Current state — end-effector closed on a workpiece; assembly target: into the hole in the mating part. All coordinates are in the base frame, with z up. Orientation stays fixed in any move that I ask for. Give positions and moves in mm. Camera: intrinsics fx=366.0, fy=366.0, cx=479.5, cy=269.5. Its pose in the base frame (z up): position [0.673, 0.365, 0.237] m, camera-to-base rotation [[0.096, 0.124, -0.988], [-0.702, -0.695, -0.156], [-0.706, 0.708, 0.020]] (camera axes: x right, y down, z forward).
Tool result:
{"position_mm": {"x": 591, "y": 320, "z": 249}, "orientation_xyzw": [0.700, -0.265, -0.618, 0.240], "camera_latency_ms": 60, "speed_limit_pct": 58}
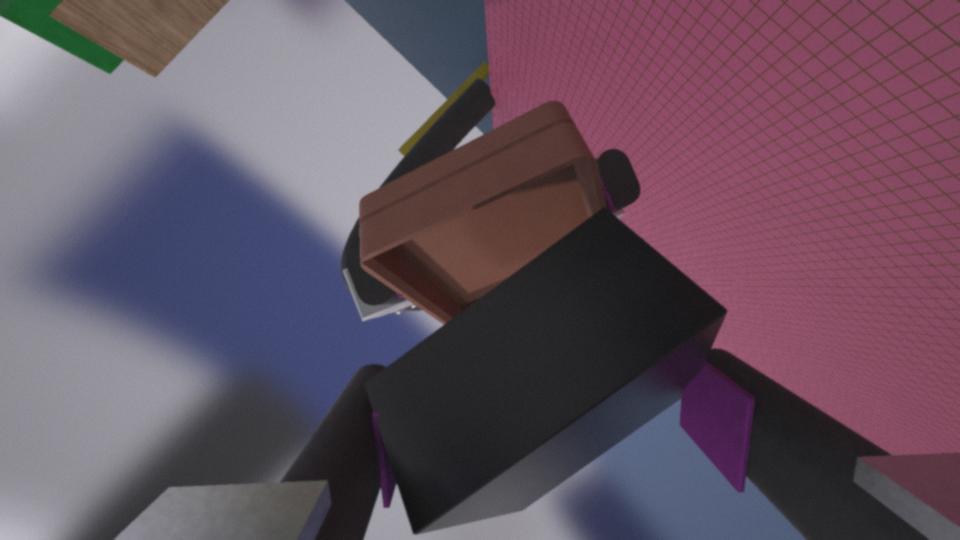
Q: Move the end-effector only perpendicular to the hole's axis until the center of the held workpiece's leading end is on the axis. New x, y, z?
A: {"x": 584, "y": 313, "z": 250}

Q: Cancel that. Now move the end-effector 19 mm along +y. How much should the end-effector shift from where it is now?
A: {"x": 0, "y": 19, "z": 0}
